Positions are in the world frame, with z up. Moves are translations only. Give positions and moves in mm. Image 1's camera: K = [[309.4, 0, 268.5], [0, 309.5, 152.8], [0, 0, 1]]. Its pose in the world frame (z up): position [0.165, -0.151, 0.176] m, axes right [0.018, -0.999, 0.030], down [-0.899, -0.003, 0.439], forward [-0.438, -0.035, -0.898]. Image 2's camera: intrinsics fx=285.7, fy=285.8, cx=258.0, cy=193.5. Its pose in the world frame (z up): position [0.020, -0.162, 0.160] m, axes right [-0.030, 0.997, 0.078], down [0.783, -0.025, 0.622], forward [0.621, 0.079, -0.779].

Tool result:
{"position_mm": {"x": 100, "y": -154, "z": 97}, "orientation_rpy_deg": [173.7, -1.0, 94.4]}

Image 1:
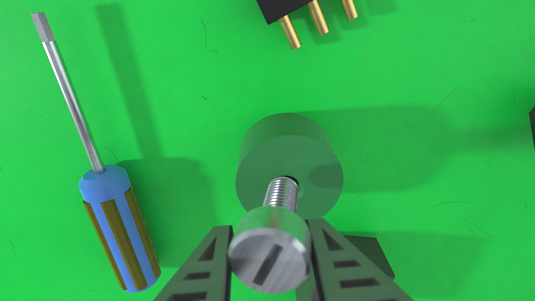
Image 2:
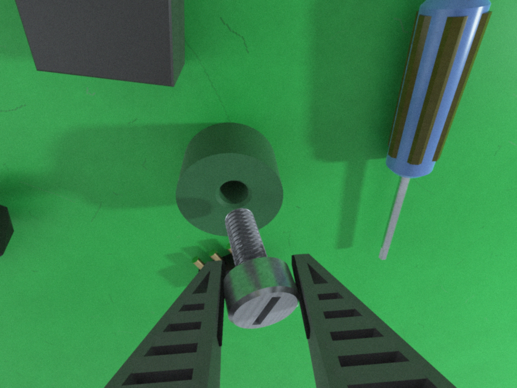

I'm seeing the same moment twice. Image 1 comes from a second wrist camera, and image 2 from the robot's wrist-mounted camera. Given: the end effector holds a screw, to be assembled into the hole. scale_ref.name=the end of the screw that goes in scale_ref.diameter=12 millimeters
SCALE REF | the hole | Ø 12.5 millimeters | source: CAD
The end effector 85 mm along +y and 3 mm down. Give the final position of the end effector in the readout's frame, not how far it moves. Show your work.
Now at {"x": 100, "y": -154, "z": 97}
Move by {"x": 0, "y": 85, "z": -3}
x: 100 + 0 = 100
y: -154 + 85 = -69
z: 97 - 3 = 94
=> {"x": 100, "y": -69, "z": 94}

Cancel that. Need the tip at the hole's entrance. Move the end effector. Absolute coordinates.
{"x": 94, "y": -156, "z": 89}
